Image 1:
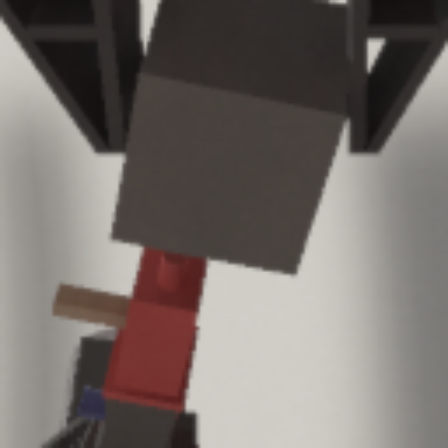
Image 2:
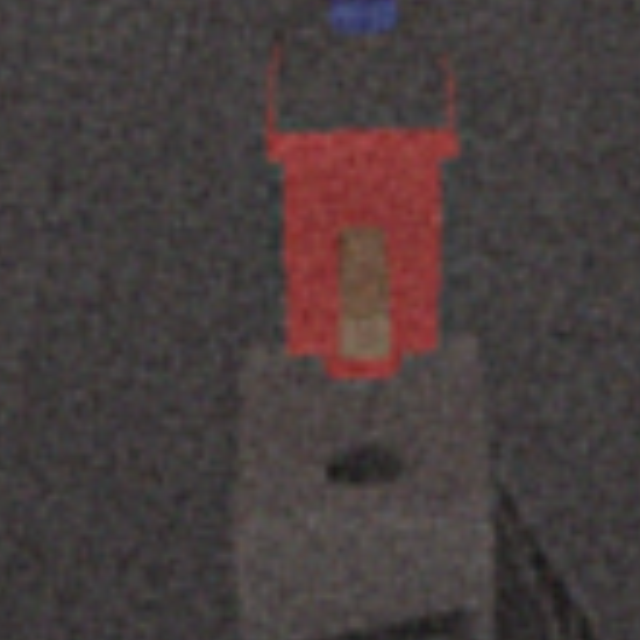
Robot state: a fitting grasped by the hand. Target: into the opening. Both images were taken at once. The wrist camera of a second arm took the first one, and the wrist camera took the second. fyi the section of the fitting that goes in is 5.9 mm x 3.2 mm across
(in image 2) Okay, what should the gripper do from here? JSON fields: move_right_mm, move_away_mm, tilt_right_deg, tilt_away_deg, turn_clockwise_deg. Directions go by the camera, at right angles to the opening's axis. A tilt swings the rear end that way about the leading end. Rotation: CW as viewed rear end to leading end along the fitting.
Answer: {"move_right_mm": 0.0, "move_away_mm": -1.7, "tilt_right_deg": -2, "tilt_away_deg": 0, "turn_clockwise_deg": 0}
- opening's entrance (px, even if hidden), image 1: (173, 196)
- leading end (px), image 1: (177, 246)
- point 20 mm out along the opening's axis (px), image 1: (149, 308)
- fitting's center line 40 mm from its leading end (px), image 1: (136, 431)
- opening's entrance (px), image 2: (366, 463)
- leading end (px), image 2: (361, 363)
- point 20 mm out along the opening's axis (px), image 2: (356, 249)
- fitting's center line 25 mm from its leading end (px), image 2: (361, 79)
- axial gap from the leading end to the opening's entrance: 8.0 mm
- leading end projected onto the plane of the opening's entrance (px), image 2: (365, 446)
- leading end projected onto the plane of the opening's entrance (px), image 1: (188, 199)

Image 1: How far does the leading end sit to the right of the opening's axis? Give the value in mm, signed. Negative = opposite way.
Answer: 1.7
